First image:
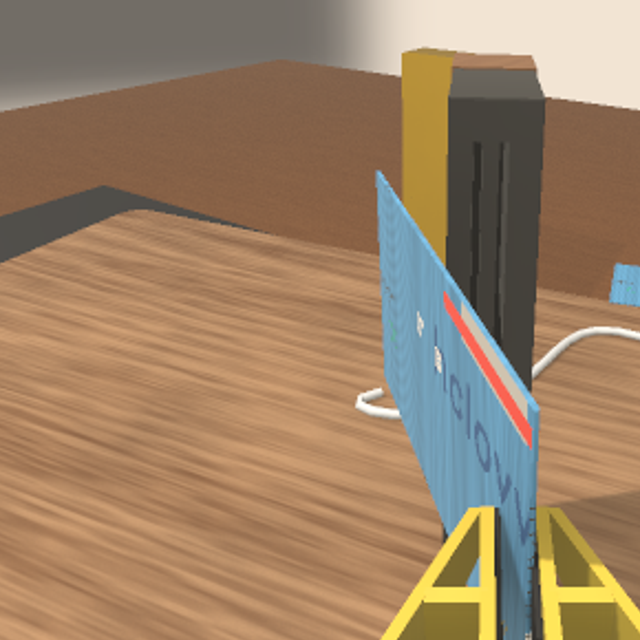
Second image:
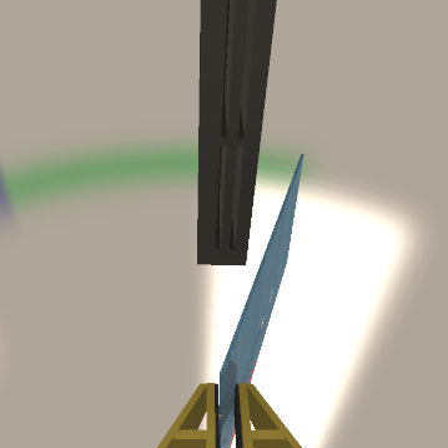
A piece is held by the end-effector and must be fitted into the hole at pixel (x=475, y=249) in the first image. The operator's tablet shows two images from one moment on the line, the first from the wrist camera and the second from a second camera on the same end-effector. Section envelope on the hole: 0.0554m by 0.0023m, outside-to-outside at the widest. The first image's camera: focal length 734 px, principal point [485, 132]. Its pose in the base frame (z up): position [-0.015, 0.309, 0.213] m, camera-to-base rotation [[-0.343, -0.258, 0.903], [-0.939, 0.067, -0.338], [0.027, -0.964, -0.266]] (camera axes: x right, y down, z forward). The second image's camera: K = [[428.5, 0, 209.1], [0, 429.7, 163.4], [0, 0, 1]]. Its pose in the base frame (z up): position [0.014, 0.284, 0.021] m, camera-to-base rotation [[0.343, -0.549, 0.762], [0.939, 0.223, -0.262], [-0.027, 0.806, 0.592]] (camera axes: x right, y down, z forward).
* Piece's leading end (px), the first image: [382, 277]
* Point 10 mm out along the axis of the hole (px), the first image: [474, 267]
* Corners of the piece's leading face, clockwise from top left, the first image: [376, 176], [380, 176], [387, 369], [384, 370]
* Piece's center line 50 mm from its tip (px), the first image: [447, 410]
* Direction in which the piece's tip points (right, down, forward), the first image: [-0.35, -0.29, 0.89]
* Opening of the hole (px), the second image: [235, 203]
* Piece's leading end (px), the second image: [293, 212]
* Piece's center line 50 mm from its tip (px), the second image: [259, 315]
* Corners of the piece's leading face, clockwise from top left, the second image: [301, 156], [303, 157], [287, 259], [285, 259]
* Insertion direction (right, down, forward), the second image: [0.00, -0.59, 0.81]
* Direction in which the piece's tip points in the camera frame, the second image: [0.35, -0.52, 0.78]
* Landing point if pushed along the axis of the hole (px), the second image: [290, 197]
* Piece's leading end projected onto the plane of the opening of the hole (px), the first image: [386, 261]
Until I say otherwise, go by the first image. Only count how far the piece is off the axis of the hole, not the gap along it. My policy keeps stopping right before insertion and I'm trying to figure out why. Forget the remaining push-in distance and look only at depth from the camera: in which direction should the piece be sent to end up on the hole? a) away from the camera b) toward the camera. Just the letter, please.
b
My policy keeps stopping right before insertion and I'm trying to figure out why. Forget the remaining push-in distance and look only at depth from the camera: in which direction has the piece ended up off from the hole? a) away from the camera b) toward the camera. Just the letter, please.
a
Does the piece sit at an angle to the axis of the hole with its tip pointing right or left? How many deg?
Left, 21°
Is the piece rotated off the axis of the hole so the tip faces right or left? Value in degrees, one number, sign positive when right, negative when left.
-21
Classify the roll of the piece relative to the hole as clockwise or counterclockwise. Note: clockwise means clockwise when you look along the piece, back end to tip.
Counterclockwise
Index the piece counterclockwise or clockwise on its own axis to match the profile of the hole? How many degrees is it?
Clockwise, 2°
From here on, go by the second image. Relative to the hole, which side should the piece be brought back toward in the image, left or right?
Left
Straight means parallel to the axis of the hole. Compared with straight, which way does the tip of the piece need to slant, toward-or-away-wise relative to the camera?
Toward the camera
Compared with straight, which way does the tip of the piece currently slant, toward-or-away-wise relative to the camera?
Away from the camera
